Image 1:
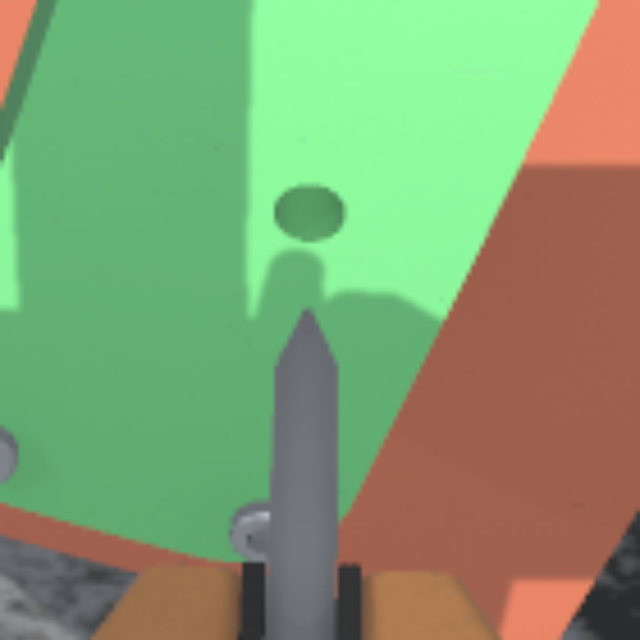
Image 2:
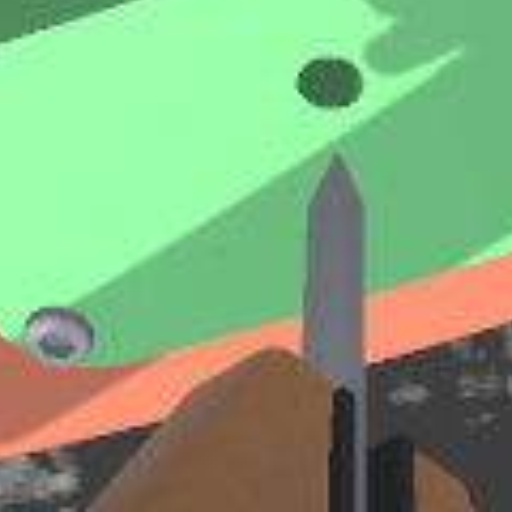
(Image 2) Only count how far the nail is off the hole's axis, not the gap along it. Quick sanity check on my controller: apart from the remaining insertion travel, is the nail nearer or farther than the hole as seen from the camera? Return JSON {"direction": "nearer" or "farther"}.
{"direction": "nearer"}
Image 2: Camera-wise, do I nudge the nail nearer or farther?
farther
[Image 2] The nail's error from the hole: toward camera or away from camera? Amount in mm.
Toward camera, 0.7 mm.
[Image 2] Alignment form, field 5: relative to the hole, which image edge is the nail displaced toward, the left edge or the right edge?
Right edge
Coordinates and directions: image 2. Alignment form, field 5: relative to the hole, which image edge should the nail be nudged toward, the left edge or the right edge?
Left edge
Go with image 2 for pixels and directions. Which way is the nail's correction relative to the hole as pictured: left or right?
Left
